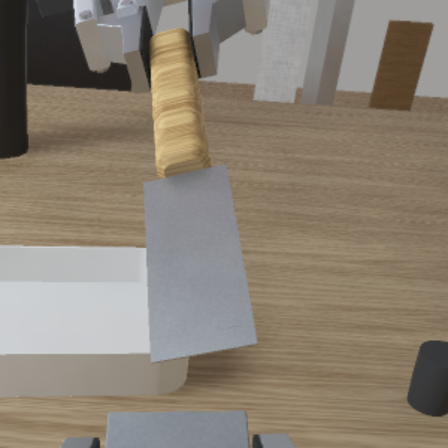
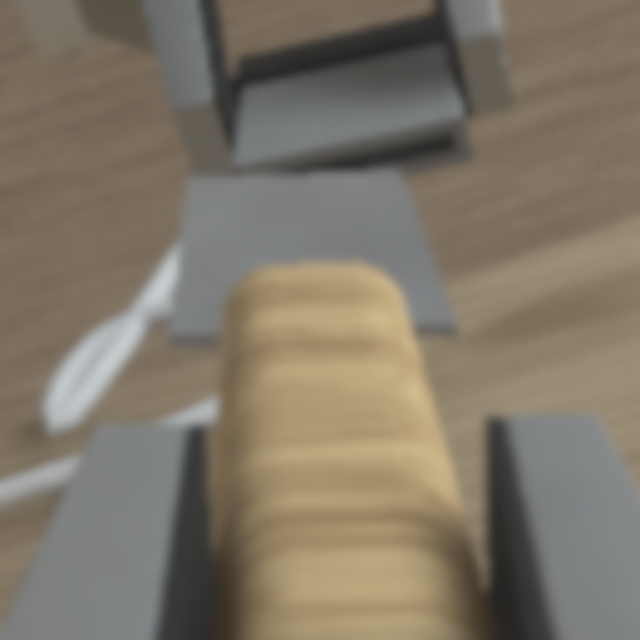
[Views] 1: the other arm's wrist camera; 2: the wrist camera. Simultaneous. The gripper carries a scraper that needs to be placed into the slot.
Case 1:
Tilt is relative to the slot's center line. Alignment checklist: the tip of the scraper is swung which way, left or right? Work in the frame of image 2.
left
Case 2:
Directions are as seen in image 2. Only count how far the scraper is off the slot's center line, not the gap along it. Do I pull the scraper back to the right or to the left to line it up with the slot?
right
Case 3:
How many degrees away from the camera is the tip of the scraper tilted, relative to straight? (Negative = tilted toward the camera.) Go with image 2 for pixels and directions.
4°
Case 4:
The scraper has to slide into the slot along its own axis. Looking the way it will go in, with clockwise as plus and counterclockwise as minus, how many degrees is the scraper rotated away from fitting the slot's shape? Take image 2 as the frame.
+11°
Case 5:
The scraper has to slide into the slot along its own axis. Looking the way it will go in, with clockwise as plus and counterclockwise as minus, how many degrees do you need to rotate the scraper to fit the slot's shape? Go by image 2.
-11°
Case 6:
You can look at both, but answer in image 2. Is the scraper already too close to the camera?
Yes
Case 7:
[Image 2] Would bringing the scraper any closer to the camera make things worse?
Yes
